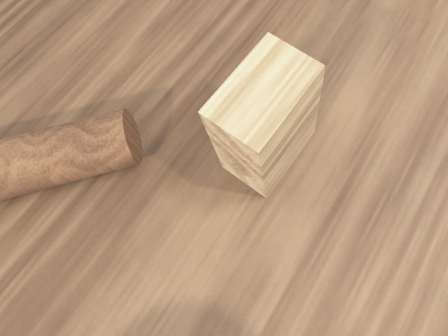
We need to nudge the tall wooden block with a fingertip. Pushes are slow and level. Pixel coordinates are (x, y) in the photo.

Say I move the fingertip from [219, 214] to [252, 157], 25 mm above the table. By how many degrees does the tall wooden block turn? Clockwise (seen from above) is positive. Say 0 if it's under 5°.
0
